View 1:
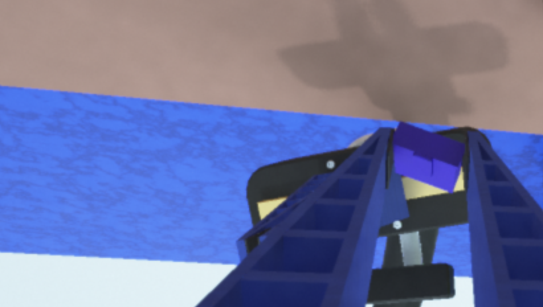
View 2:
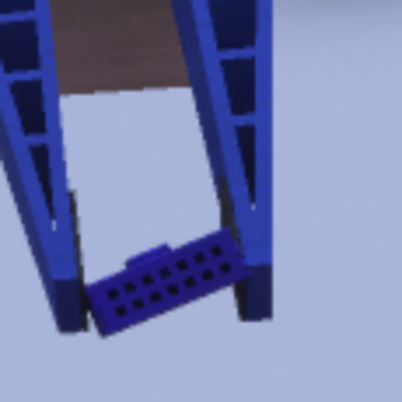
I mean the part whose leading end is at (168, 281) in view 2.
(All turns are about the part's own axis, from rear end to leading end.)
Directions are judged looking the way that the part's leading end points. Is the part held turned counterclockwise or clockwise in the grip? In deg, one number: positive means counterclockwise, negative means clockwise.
-18.8
